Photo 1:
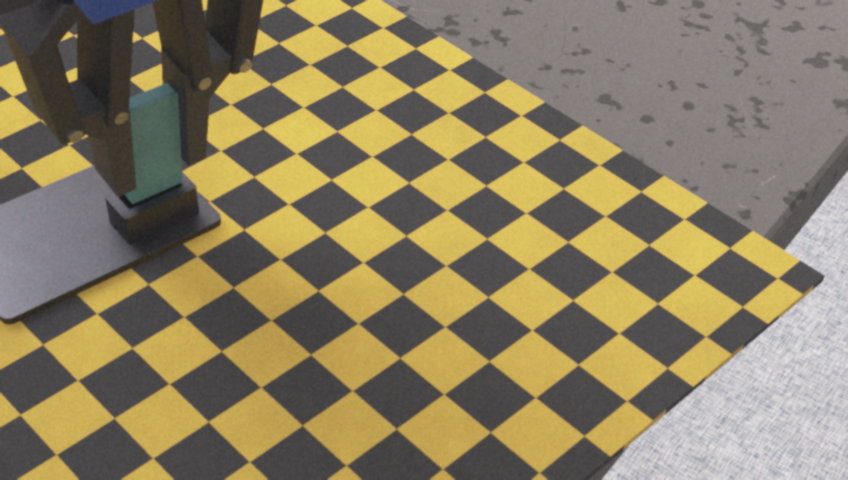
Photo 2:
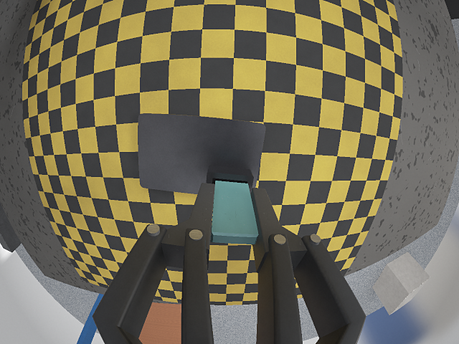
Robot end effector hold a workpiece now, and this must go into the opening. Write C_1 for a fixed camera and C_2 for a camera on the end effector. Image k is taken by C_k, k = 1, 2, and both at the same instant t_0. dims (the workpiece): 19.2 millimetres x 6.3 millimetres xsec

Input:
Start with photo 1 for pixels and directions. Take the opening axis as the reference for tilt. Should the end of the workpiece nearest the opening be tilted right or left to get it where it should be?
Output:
right
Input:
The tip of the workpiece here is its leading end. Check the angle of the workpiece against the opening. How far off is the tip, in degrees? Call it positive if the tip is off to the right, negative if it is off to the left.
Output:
-3.0°
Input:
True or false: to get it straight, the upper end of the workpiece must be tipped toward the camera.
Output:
False
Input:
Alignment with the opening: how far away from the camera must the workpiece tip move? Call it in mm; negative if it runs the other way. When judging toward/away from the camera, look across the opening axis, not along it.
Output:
-1
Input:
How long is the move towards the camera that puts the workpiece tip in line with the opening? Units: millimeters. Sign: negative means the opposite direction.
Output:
1
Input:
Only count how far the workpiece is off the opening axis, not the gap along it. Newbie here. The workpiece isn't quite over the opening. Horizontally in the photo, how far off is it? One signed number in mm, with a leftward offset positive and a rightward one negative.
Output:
-1 mm
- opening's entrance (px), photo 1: (150, 191)
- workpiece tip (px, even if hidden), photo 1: (153, 188)
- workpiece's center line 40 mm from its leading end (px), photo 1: (146, 102)
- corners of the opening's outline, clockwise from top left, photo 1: (118, 197), (171, 173), (183, 185), (129, 209)
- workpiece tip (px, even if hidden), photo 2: (231, 185)
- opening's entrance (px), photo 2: (229, 185)
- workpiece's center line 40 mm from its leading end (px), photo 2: (234, 235)
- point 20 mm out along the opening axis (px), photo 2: (230, 202)
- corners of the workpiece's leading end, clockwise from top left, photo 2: (216, 181), (246, 183), (245, 190), (216, 187)
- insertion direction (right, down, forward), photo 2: [-0.03, -0.35, 0.93]
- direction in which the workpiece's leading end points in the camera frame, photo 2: [-0.02, -0.46, 0.89]
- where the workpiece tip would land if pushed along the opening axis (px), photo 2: (231, 185)
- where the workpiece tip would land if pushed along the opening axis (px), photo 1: (153, 190)
